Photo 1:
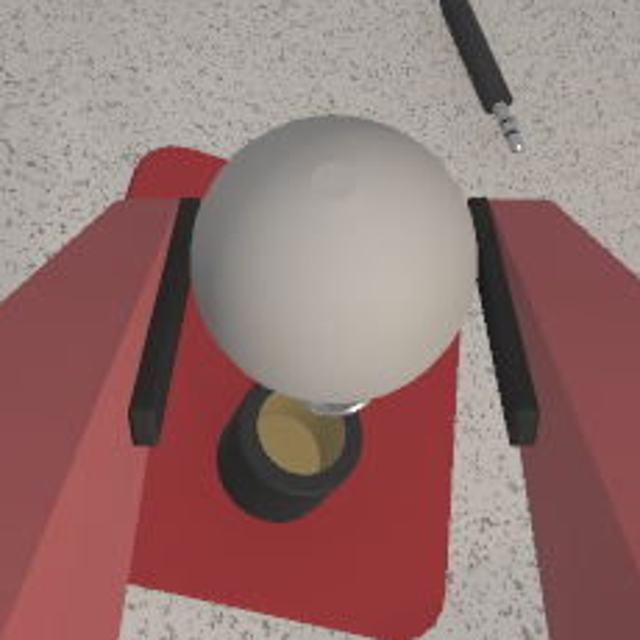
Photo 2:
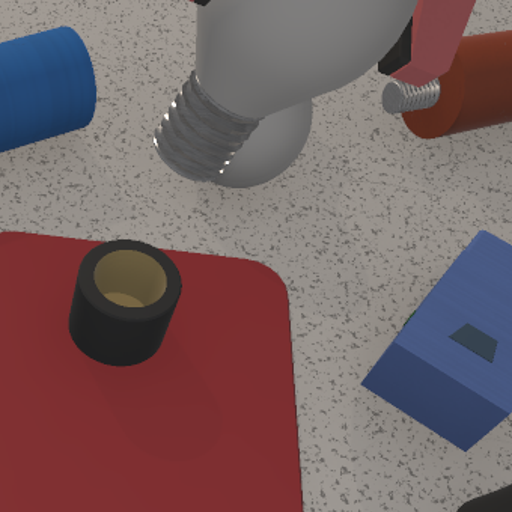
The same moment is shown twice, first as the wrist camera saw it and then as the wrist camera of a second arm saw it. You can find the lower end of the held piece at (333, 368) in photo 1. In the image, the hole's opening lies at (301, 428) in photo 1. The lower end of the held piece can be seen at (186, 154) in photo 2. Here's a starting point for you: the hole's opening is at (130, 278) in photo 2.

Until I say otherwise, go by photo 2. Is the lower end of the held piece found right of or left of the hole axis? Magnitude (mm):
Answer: Right, 3.1 mm
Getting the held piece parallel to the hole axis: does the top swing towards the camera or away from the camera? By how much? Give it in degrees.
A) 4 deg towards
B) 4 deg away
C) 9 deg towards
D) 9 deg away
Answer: C
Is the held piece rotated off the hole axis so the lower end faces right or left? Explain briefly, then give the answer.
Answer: Lower end at (186, 154)
20 mm back along its center line: (256, 54)
If it were straight, that would be at (219, 51)
The difference has a component of 36.8 px right
At about 6.62 px/mm, that's 36.8 / 6.62 = 5.6 mm
Its top leans asin(5.6 / 20) = 16° that way, so its lower end points left
=> Left
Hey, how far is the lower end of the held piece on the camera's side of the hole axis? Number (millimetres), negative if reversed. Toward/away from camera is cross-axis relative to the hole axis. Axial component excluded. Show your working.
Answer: Photo 2: lower end at (186, 154), hole at (130, 278)
Photo 1: lower end at (333, 368), hole at (301, 428)
Let g be the gap along the axis, d the offset away from photo 2's camera, and s the offset to the right in photo 2
s ≈ 3.1 mm
In photo 2 it looks 22.5 mm out along the axis: 0.66 g + 0.75 d - 0.01 s = 22.5
In photo 1 it looks 8.7 mm out along the axis: 0.43 g - 0.86 d - 0.27 s = 8.7
Solving: g = 29.8 mm, d = 3.8 mm
=> -3.8
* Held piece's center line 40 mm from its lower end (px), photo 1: (333, 218)
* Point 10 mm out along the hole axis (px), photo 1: (320, 406)
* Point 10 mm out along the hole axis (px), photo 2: (140, 244)
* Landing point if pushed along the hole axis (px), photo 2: (149, 268)
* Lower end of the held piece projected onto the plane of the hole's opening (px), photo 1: (276, 441)
